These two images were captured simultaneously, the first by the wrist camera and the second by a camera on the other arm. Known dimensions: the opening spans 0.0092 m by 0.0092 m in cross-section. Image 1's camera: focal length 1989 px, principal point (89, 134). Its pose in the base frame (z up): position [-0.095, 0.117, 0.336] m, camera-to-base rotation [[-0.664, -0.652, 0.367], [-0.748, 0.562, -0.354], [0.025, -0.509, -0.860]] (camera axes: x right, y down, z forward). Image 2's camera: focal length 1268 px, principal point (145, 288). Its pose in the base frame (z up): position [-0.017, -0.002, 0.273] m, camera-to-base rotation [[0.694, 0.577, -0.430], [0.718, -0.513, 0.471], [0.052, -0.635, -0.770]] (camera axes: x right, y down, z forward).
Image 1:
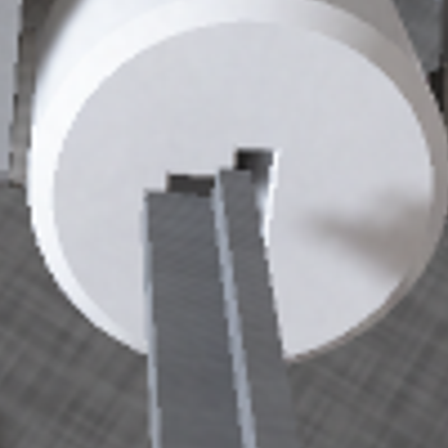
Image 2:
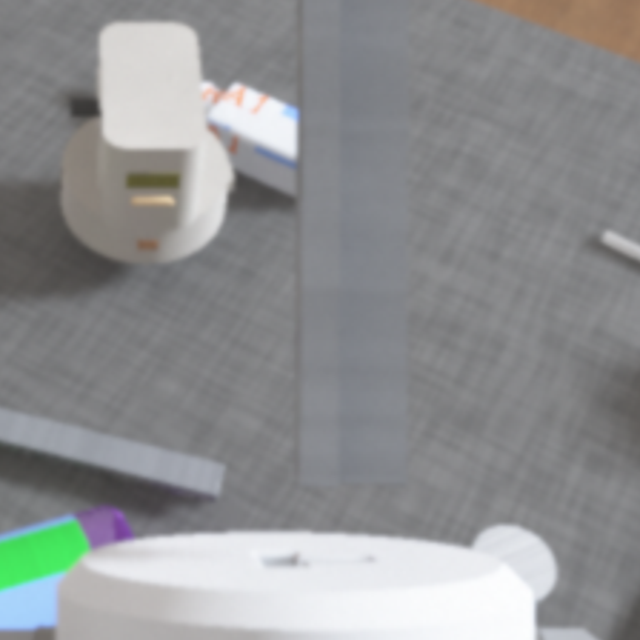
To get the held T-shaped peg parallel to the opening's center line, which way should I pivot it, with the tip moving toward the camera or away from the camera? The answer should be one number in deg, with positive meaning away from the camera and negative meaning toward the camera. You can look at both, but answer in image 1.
-1
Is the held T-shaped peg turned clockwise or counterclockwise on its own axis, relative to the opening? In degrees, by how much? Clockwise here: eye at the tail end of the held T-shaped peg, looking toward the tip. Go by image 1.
3 degrees clockwise
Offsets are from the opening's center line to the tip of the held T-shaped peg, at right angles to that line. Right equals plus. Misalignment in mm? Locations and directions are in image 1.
-2 mm
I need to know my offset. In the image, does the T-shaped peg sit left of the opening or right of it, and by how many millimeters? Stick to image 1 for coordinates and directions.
Left of it, 2 mm
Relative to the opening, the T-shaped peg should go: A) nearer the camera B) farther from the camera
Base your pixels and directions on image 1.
B
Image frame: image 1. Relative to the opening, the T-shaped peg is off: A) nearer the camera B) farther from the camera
A
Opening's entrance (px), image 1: (218, 195)
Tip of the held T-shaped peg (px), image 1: (193, 209)
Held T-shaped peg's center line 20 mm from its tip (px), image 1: (204, 318)
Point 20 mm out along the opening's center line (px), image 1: (235, 300)
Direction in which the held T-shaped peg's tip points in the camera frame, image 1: [0.00, -0.40, 0.92]
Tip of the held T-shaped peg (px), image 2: (350, 482)
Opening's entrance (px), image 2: (314, 558)
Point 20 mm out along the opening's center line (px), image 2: (312, 320)
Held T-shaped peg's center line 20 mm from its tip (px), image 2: (351, 243)
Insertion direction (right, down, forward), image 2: [0.00, 1.00, -0.07]
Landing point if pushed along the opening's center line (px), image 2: (351, 560)
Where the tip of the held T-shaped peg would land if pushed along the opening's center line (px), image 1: (189, 178)
